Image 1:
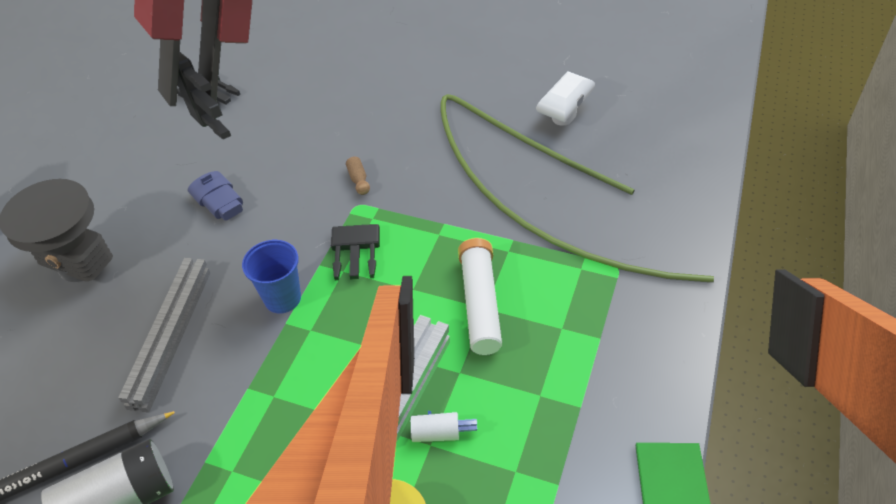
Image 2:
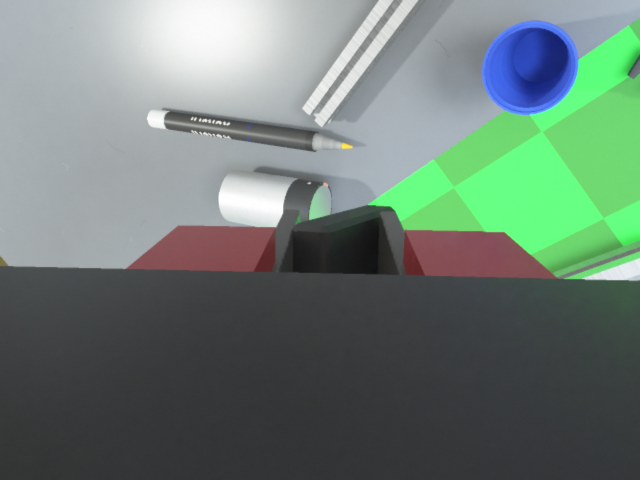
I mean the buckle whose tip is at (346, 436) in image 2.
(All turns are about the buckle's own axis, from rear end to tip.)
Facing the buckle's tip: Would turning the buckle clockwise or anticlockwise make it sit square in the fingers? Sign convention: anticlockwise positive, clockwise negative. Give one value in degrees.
-25

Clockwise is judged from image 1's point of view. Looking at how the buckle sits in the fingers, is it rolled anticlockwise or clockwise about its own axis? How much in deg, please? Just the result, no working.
Anticlockwise, 25 degrees
